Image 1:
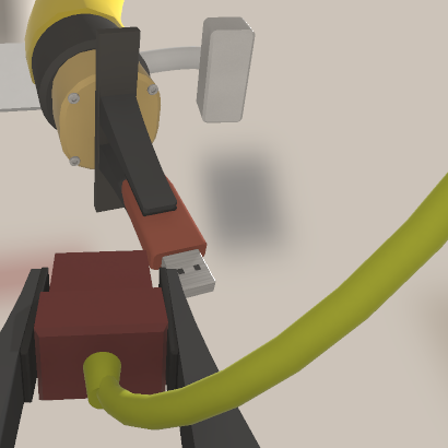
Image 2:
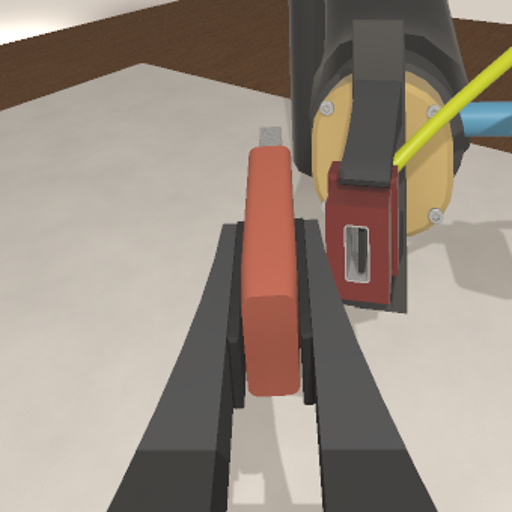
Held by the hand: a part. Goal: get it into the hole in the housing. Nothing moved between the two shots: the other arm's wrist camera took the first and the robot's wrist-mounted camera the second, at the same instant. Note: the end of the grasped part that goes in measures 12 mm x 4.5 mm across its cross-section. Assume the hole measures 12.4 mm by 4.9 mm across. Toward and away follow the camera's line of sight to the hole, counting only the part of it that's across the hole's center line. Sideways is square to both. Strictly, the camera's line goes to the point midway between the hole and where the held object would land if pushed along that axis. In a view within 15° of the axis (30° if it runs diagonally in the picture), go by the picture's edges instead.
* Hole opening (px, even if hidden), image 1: (101, 276)
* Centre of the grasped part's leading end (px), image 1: (196, 291)
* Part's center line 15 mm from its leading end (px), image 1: (175, 249)
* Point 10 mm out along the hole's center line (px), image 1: (101, 250)
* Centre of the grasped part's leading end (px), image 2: (272, 151)
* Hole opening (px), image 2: (356, 254)
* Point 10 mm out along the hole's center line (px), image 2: (352, 279)
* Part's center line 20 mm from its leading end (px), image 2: (271, 215)
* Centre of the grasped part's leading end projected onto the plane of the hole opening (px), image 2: (284, 133)
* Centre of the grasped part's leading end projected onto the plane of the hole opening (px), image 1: (206, 325)
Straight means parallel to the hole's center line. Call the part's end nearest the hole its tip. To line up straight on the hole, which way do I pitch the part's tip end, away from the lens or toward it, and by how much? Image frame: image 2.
Away from the lens, 8°
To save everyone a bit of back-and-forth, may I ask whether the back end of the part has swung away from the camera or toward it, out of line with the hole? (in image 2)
Away
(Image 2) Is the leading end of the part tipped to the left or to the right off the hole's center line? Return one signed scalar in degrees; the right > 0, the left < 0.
-18
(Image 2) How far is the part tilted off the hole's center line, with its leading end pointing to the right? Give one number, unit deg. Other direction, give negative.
-18
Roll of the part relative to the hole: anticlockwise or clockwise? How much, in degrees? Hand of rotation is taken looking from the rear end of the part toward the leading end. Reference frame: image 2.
0°
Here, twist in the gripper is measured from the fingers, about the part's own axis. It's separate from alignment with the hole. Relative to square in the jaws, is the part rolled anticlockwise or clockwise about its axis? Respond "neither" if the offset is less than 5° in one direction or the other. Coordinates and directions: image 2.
neither
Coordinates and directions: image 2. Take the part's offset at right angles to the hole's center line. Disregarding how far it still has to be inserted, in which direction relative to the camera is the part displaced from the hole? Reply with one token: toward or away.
toward
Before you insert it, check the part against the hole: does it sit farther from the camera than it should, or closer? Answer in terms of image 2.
Closer
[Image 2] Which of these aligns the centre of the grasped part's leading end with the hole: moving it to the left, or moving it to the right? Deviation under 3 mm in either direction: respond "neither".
Right
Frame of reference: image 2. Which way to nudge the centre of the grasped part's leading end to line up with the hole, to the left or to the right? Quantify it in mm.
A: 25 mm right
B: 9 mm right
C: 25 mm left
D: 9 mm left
A
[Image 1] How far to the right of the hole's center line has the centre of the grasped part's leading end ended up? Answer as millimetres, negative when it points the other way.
24
